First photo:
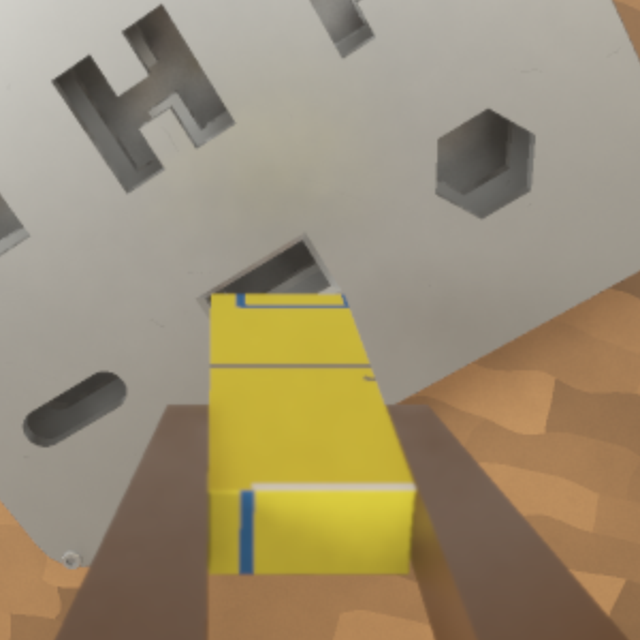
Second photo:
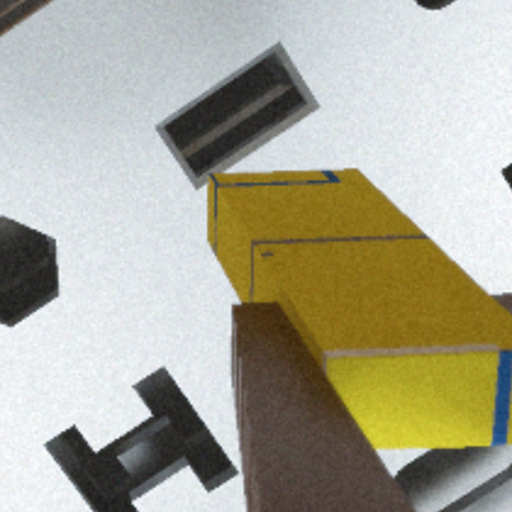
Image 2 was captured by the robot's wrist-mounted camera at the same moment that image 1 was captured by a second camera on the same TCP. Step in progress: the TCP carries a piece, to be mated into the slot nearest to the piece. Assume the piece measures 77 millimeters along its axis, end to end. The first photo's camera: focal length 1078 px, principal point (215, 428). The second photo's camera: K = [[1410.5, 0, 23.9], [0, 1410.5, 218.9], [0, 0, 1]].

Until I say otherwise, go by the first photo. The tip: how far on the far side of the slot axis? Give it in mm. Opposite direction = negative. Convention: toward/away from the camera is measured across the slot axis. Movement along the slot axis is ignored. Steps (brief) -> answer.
The first photo: tip at (276, 323), slot at (267, 294)
The second photo: tip at (281, 204), slot at (237, 116)
Let g be the gap along the axis, d the offset away from the first photo's camera, and s the offset to the right in the first photo
s ≈ 1.5 mm
In the first photo it looks 5.4 mm out along the axis: 0.32 g + 0.95 d - 0.01 s = 5.4
In the second photo it looks 14.7 mm out along the axis: 0.3 g - 0.69 d - 0.66 s = 14.7
Solving: g = 36.9 mm, d = -6.7 mm
Answer: -6.7

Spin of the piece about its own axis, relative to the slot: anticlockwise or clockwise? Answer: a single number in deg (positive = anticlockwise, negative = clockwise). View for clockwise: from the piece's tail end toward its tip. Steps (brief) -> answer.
Across its tip, its midline runs from (210, 323) to (342, 323)
Matched to the slot, that would run from (221, 357) to (333, 289)
So it's rolled about 33° clockwise
Answer: -33

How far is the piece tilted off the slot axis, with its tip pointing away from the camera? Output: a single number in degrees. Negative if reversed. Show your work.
Tip at (276, 323)
50 mm back along its center line: (295, 439)
If it were straight, that would be at (283, 447)
The difference has a component of 7.3 px nearer to the camera
At about 6.38 px/mm, that's 7.3 / 6.38 = 1.1 mm
Its tail end leans asin(1.1 / 50) = 1° that way, so its tip points further from the camera
Answer: 1
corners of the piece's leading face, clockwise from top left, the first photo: (210, 293), (344, 293), (341, 353), (210, 353)
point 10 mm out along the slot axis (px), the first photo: (268, 310)
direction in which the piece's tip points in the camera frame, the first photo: [0.00, -0.41, 0.91]
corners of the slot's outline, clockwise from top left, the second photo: (164, 128), (277, 52), (310, 105), (198, 180)
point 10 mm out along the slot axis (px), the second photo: (250, 127)
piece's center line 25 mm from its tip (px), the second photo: (319, 253)
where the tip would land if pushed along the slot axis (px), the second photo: (231, 153)
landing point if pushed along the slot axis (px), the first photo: (273, 263)

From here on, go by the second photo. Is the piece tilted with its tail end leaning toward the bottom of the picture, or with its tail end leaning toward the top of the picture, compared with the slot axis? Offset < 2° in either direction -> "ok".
ok
